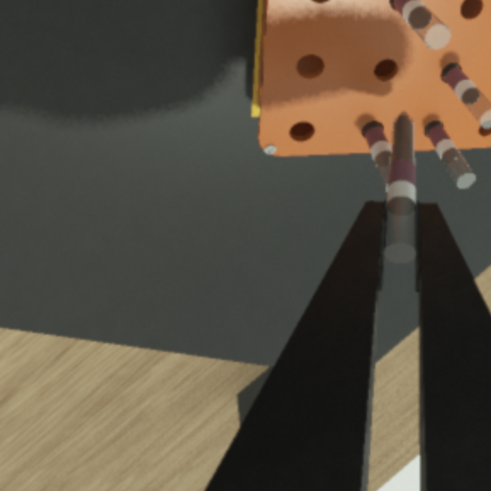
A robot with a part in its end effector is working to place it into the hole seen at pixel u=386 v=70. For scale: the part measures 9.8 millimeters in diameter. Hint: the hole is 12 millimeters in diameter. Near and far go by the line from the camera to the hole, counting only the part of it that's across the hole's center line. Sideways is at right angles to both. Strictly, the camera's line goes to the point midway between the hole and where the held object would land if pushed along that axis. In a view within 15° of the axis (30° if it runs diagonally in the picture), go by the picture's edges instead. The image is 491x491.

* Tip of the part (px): [403, 113]
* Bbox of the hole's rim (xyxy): [373, 59, 398, 81]
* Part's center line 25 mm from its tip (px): [402, 148]
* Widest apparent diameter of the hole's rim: 25 px
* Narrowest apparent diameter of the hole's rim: 21 px
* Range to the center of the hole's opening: 18.6 cm
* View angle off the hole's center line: 34 deg
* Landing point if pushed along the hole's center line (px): [393, 94]
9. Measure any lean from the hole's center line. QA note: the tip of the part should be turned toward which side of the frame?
Left
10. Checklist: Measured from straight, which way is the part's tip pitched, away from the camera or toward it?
The tip is pitched 9° away from the camera.
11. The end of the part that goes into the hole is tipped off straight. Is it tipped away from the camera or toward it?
away
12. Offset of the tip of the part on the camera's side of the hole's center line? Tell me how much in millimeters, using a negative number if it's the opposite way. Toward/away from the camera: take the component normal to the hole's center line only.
-14.4
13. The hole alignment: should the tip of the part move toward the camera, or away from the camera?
Toward
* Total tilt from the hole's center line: 19 deg
